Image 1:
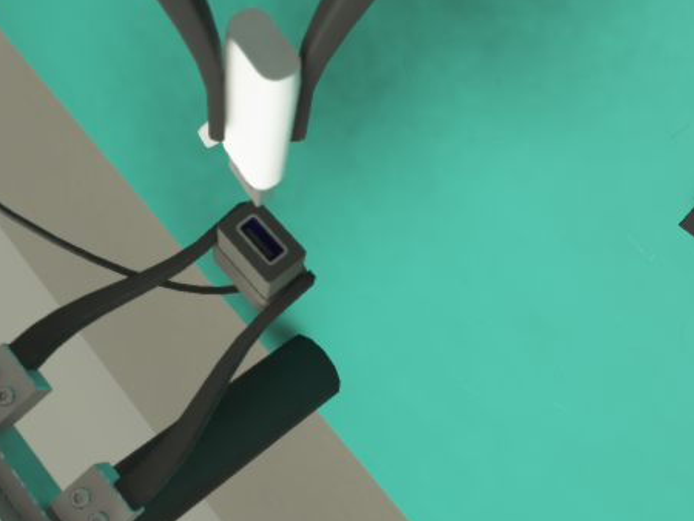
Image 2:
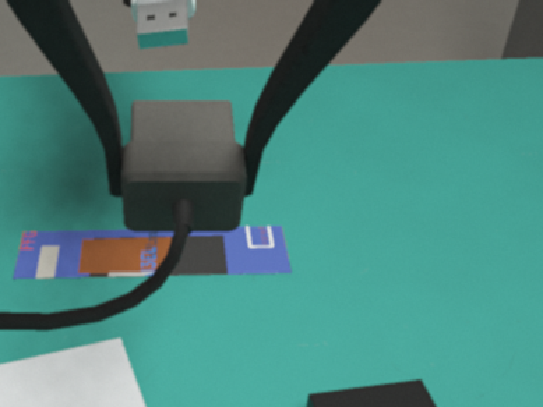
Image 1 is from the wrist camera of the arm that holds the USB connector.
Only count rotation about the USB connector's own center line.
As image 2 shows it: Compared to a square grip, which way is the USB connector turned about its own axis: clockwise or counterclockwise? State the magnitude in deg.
32° clockwise

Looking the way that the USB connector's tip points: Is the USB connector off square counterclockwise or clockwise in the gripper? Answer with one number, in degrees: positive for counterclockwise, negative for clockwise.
32
